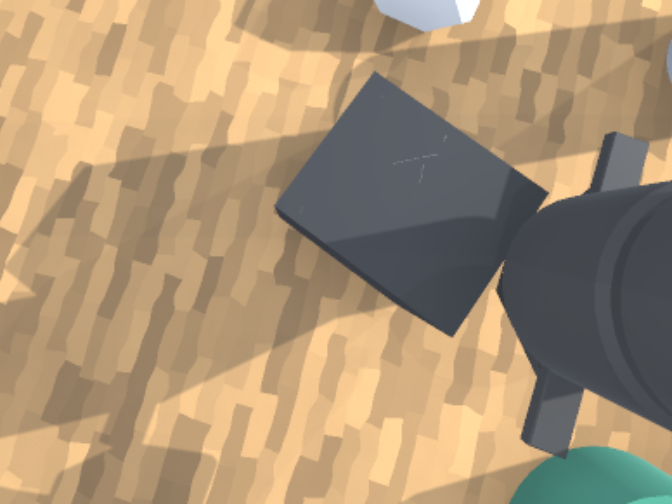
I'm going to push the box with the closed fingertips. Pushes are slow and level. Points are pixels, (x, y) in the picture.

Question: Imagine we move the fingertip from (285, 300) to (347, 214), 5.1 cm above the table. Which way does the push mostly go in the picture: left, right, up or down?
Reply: up

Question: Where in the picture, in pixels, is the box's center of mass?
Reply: (387, 207)

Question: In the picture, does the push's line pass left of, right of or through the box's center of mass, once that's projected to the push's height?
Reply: Left of it

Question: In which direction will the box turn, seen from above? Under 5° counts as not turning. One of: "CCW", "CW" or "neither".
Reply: CW
